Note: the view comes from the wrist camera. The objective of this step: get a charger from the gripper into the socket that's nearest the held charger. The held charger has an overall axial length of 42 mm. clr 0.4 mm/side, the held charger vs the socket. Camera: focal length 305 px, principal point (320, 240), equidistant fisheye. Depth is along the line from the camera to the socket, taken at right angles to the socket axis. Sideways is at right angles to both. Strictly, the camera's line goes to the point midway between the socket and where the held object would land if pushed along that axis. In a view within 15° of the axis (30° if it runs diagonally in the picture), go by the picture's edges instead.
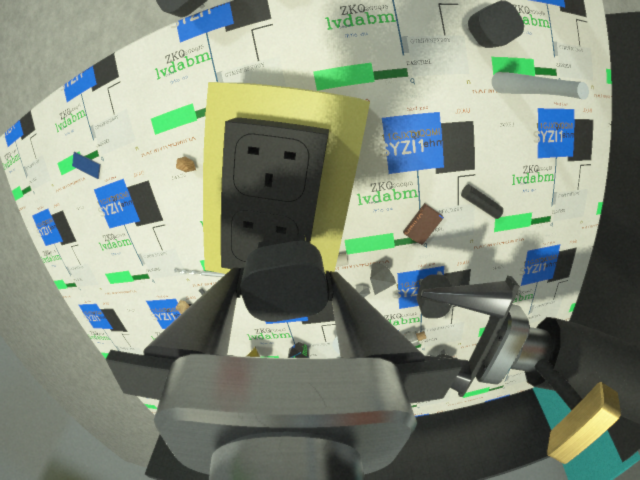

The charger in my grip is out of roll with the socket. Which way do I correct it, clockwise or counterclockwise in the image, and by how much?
Clockwise, by 18°.
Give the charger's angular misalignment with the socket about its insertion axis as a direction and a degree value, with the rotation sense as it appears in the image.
anticlockwise 18 deg
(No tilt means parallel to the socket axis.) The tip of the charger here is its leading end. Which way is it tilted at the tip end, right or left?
left
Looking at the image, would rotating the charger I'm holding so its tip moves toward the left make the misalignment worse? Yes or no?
Yes
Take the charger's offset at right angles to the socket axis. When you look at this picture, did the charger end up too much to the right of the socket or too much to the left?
right
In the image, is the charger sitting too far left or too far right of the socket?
Right
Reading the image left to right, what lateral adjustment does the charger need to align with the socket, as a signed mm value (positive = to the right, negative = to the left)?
-16.4 mm
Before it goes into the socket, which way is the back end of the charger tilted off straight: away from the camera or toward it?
The back end is tilted 4° toward the camera.
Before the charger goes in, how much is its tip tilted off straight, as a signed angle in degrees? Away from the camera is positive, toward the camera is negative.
+4°
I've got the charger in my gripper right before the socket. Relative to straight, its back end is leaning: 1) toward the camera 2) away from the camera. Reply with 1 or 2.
1
